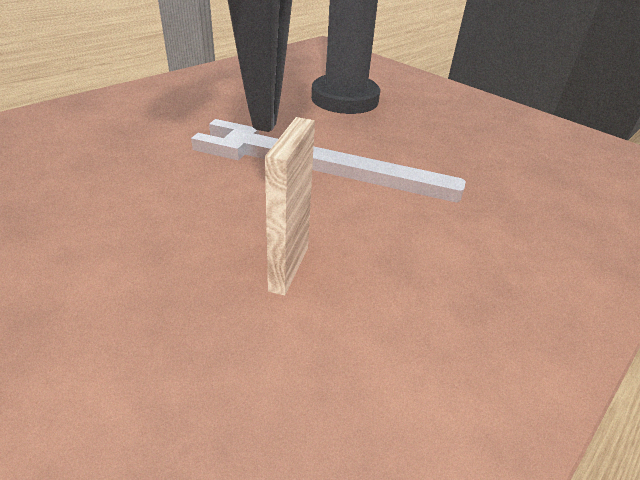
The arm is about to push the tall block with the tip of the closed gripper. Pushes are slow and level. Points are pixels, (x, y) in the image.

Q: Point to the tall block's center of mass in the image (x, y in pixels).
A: (290, 210)
